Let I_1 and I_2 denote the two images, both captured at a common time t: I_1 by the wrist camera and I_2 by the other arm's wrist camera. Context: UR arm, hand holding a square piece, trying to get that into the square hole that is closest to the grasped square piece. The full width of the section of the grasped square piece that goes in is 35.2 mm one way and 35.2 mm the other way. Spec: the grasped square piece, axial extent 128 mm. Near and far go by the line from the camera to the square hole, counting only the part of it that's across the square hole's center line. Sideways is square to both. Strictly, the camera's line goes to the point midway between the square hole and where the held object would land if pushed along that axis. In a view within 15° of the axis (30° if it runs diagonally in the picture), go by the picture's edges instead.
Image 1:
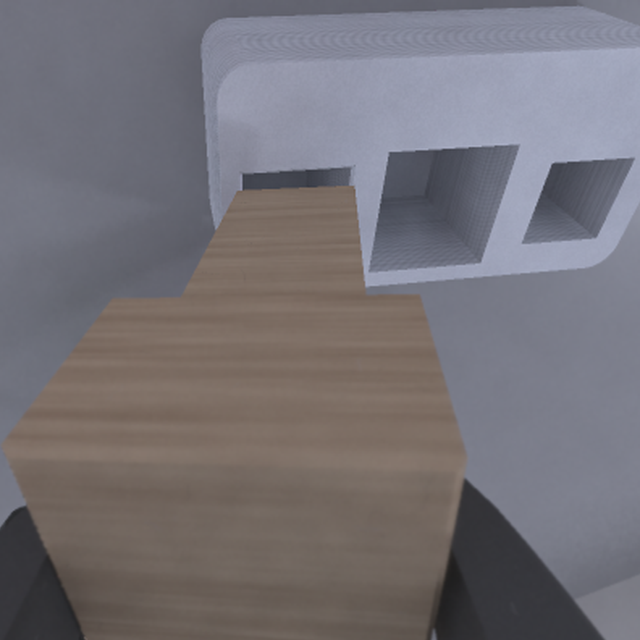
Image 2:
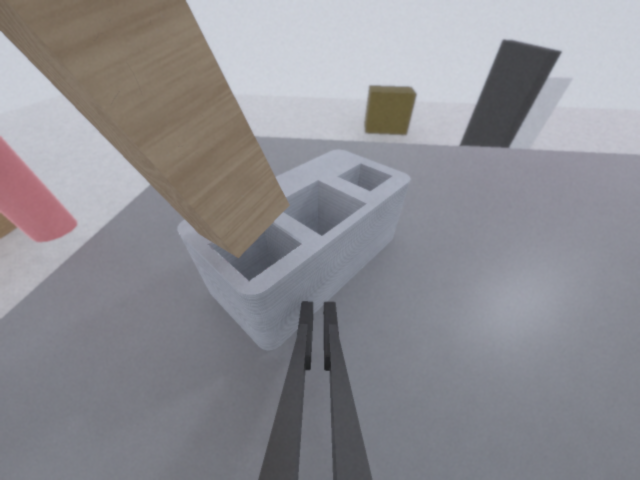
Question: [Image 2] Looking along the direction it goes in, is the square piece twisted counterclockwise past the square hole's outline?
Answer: Yes.

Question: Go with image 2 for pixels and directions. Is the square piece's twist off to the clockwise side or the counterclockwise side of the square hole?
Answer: counterclockwise

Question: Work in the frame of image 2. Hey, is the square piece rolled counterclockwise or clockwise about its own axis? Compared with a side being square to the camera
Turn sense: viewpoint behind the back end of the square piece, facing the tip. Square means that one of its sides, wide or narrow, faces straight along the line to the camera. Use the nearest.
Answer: counterclockwise
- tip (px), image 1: [296, 244]
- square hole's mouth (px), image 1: [295, 223]
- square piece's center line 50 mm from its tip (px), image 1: [284, 317]
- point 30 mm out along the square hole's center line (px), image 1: [314, 270]
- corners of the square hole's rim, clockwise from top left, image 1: [242, 175], [352, 168], [339, 264], [243, 272]
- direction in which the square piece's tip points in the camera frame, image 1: [0.13, -0.57, 0.81]
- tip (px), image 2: [243, 220]
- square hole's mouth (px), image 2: [256, 243]
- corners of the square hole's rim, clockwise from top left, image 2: [209, 244], [261, 215], [302, 242], [248, 280]
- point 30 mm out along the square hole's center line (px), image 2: [245, 197]
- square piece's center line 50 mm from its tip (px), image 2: [170, 120]
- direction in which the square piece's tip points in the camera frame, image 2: [0.29, 0.62, 0.73]
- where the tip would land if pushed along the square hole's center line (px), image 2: [249, 244]
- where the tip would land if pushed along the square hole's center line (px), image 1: [286, 219]

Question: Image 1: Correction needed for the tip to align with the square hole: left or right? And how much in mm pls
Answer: right, 2 mm

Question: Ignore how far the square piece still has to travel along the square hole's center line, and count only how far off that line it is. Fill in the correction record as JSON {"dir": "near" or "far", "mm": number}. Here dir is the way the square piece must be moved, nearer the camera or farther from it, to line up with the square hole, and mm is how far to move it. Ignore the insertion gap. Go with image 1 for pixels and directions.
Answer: {"dir": "far", "mm": 3}

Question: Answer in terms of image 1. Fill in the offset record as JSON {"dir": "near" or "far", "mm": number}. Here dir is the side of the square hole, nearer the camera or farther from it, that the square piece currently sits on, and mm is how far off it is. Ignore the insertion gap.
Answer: {"dir": "near", "mm": 3}
